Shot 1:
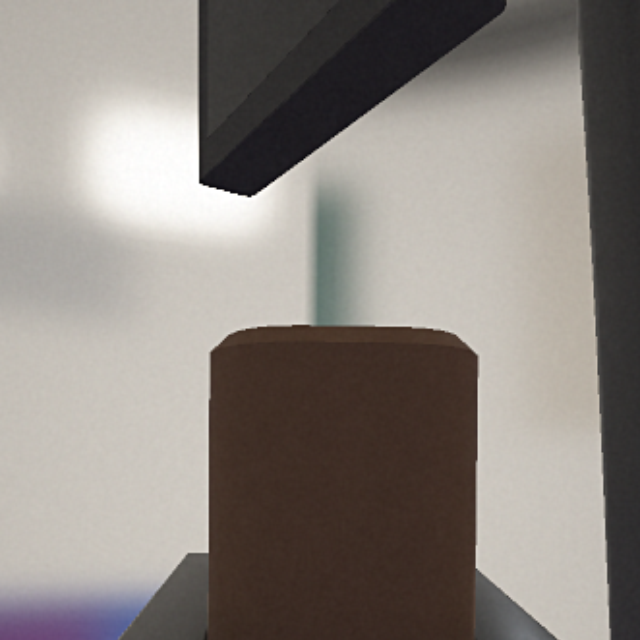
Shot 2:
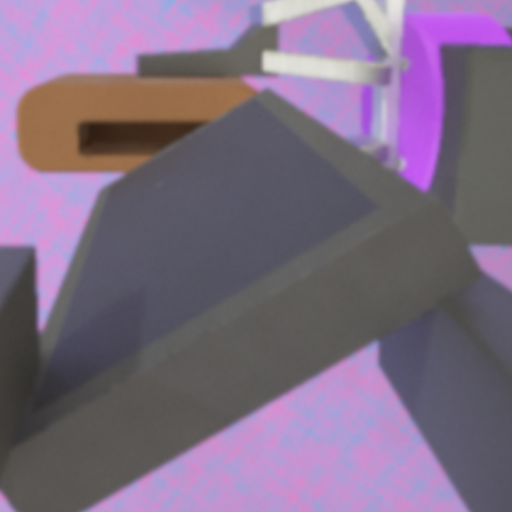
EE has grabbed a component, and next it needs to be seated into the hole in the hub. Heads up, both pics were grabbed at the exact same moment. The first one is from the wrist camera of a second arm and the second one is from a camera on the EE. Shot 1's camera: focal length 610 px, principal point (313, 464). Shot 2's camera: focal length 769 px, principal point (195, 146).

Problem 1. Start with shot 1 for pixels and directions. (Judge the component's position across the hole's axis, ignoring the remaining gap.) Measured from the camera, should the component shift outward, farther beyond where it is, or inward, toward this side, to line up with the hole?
Outward
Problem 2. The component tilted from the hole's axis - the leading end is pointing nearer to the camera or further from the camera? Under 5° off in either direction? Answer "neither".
neither
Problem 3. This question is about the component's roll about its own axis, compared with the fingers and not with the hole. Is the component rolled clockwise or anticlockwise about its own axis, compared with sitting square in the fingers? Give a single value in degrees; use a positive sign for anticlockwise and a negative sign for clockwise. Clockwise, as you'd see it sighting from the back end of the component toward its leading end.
31.4
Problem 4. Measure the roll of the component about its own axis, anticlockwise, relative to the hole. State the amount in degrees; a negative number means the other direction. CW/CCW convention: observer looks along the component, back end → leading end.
31.4
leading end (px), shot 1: (314, 117)
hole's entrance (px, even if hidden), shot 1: (310, 369)
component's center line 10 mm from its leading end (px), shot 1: (314, 34)
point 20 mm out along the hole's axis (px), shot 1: (311, 219)
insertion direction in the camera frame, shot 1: [-0.01, 1.00, 0.01]
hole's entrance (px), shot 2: (167, 138)
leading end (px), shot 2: (191, 154)
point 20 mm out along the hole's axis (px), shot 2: (166, 149)
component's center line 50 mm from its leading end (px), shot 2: (200, 199)
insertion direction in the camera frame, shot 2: [-0.03, -0.15, 0.99]
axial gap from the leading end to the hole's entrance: 29.8 mm
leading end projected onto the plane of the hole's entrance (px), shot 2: (189, 138)
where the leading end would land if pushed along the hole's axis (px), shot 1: (312, 362)
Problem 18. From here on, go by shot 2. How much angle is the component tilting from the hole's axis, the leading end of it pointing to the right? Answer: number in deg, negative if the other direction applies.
-0.5
